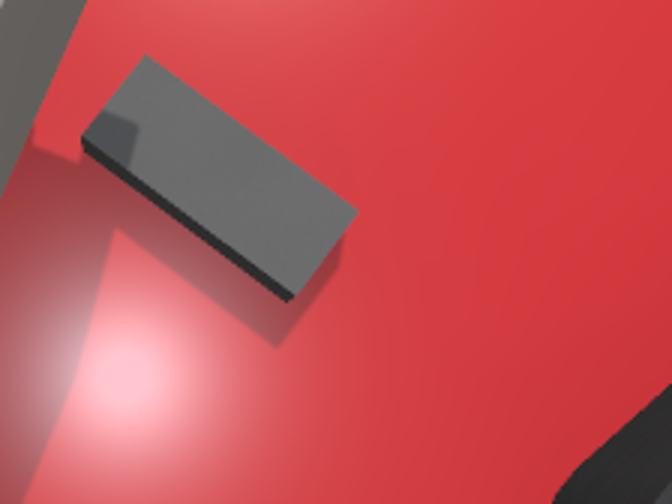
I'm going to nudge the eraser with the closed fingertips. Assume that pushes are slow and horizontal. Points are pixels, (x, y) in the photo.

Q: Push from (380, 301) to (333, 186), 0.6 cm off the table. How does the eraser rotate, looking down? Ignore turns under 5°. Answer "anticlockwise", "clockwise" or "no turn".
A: anticlockwise

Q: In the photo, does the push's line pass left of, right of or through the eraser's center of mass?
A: Right of it

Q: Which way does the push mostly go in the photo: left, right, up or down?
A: up
